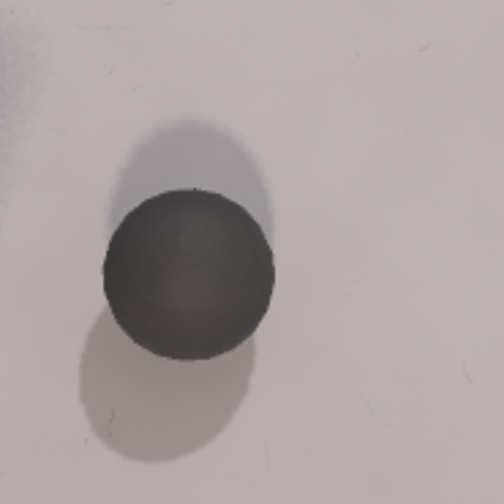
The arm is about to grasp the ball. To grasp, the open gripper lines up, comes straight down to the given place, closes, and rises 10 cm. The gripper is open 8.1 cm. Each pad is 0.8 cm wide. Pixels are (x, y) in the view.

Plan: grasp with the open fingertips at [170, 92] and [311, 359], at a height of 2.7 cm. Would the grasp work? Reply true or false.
false
